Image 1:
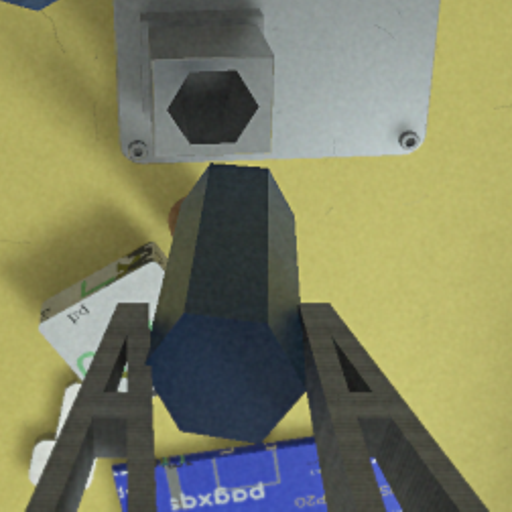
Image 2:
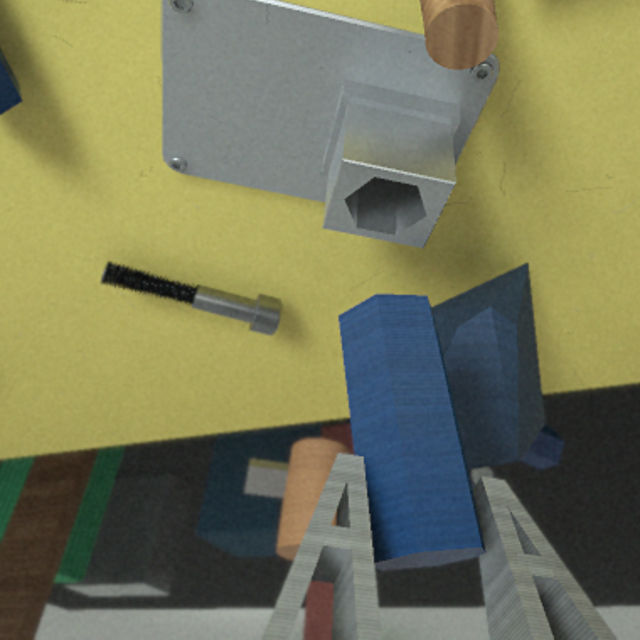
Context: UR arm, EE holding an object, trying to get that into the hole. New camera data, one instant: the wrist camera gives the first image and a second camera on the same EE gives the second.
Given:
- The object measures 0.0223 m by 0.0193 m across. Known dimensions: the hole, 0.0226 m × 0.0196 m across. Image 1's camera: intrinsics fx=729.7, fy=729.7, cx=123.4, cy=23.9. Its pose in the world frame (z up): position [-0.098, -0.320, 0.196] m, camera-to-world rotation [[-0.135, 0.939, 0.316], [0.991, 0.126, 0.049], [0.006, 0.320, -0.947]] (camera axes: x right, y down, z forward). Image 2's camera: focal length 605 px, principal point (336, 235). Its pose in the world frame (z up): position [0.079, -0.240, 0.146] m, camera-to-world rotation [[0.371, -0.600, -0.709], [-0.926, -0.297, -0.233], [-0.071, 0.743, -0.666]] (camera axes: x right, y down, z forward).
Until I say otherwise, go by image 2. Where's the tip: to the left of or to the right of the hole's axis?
Right
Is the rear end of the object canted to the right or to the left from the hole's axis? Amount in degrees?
10 degrees right
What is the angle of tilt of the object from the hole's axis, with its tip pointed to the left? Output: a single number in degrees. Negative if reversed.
10
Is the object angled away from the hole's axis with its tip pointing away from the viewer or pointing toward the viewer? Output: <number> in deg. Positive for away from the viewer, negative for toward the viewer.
-7
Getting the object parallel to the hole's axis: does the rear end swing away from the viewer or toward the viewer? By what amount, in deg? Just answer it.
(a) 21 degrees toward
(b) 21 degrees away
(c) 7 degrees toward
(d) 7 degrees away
c
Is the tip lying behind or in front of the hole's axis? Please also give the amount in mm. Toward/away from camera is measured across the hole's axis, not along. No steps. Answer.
4.3 mm in front
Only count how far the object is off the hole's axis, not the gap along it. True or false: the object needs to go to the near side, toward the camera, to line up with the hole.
False
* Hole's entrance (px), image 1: (213, 108)
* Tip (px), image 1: (236, 210)
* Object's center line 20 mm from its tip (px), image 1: (232, 267)
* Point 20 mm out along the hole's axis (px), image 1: (224, 147)
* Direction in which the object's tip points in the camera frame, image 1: [0.19, -0.25, 0.95]
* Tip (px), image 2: (387, 317)
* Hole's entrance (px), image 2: (385, 207)
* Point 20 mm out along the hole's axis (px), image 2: (384, 266)
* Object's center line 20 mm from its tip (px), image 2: (402, 406)
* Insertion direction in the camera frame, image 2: [0.07, -0.74, 0.67]
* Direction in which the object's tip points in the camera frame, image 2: [-0.10, -0.81, 0.57]
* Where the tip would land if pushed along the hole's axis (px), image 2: (389, 195)
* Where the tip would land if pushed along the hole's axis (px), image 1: (213, 124)
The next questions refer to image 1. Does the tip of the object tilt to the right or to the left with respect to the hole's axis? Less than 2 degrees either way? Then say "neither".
Right
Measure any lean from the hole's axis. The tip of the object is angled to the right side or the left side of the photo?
It is angled to the right side.
